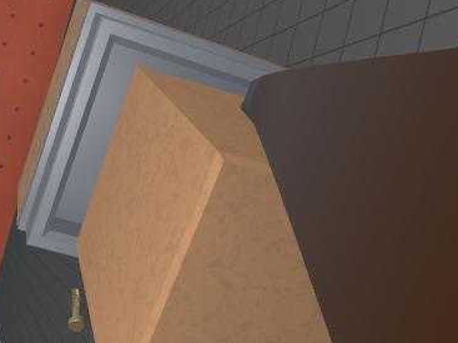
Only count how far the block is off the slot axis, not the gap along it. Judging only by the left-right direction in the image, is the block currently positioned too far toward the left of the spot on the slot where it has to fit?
No
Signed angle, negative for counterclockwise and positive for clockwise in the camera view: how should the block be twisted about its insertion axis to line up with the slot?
2°
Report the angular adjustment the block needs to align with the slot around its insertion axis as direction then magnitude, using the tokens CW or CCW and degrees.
CW 2
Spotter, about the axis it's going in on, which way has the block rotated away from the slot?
Counterclockwise
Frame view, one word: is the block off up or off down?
up
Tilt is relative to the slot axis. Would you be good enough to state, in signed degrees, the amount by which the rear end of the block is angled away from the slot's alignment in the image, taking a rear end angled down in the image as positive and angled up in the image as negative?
+3°
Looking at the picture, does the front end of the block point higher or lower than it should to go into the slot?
higher
